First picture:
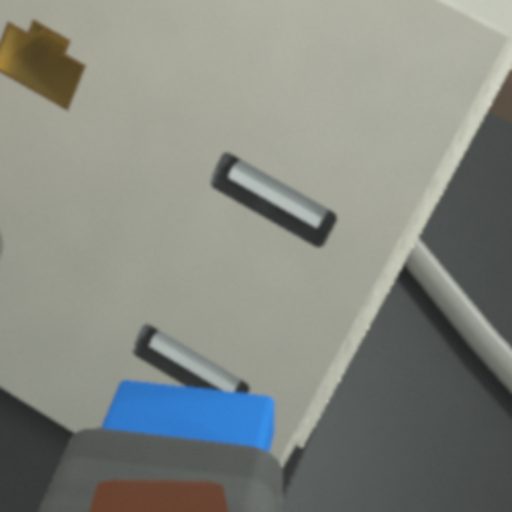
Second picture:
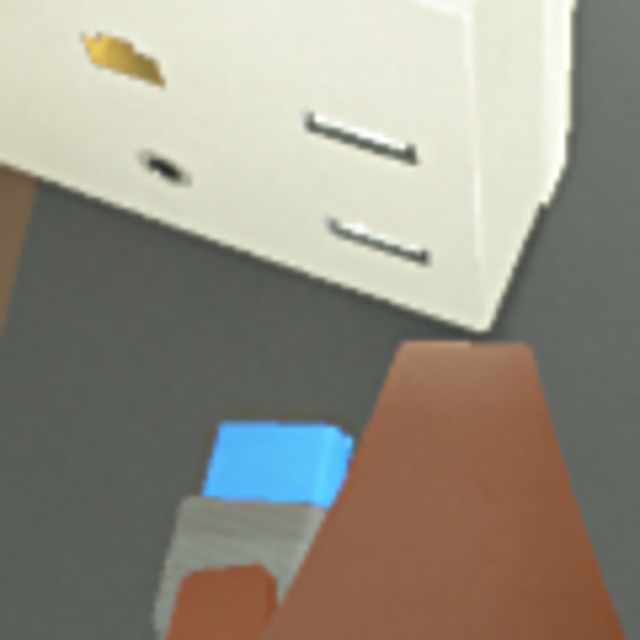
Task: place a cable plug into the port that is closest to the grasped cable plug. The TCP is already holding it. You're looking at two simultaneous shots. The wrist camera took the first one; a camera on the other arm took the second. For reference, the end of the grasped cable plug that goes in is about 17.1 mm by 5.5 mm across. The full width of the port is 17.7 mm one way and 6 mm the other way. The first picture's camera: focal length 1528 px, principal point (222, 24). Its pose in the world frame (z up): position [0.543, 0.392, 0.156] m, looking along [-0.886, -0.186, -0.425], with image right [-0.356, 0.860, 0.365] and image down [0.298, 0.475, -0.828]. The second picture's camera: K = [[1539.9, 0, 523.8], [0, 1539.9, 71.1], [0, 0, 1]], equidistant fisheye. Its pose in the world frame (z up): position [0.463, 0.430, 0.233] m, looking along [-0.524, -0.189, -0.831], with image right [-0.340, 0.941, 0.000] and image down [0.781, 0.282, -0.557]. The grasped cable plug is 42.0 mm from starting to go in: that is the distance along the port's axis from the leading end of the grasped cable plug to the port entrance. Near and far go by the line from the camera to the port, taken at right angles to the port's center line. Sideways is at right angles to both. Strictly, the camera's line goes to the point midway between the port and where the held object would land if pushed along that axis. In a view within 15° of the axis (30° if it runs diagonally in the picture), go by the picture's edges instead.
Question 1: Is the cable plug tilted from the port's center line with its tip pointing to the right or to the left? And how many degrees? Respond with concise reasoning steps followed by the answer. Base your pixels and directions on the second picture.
Tip at (285, 432)
10 mm back along its center line: (268, 505)
If it were straight, that would be at (254, 501)
The difference has a component of 14.3 px to the right
At about 8.1 px/mm, that's 14.3 / 8.1 = 1.8 mm
Its back end leans asin(1.8 / 10) = 10° that way, so its tip points to the left
Answer: 10 deg left
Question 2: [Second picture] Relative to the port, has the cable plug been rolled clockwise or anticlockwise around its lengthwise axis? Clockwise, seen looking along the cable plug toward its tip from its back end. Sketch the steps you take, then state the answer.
Across its tip, its midline runs from (229, 430) to (344, 433)
Matched to the port, that would run from (220, 420) to (351, 443)
So it's rolled about 22° anticlockwise
Answer: Anticlockwise
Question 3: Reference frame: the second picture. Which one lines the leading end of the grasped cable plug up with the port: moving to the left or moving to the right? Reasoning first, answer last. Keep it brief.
Tip at (285, 432), port at (357, 137)
Gap along the axis ≈ 42.0 mm
Pushed straight in, it lands at (409, 163)
Its miss has a component of 57.9 px to the right
Scale that way ≈ 7.3 px/mm
Offset = 57.9 / 7.3 = 7.9 mm
Answer: Left
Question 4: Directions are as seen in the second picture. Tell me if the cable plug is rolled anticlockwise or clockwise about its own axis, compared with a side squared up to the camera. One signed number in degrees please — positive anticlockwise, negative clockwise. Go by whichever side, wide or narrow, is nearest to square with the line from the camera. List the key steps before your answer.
Across its tip, its midline runs from (229, 430) to (344, 433)
Square to the camera, that would run from (219, 415) to (351, 448)
So it's rolled about 34° anticlockwise
Answer: 34
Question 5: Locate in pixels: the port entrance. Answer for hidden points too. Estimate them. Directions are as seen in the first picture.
(272, 199)
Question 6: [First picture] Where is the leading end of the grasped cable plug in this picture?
(196, 407)
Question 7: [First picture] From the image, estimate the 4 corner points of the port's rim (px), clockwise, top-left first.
(223, 149), (339, 215), (321, 250), (207, 184)
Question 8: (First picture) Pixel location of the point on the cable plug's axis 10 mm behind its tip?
(177, 466)
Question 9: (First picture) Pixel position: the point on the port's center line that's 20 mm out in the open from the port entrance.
(218, 265)
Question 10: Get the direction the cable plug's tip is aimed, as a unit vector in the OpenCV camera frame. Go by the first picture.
[0.18, -0.37, 0.91]
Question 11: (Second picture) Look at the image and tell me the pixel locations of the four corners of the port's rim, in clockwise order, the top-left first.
(296, 106), (416, 144), (418, 167), (302, 130)
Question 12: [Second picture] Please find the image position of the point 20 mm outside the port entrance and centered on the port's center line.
(298, 259)
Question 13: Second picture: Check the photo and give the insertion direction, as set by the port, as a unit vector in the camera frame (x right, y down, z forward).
[0.34, -0.78, 0.52]
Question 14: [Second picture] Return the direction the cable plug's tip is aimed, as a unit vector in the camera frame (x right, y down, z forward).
[0.16, -0.81, 0.56]
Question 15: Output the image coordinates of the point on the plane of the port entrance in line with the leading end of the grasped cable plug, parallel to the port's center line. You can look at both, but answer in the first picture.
(314, 243)
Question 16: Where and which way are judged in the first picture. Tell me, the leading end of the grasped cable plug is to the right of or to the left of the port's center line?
Right
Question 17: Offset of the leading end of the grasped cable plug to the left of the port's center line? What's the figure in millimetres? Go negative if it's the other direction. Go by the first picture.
-7.8
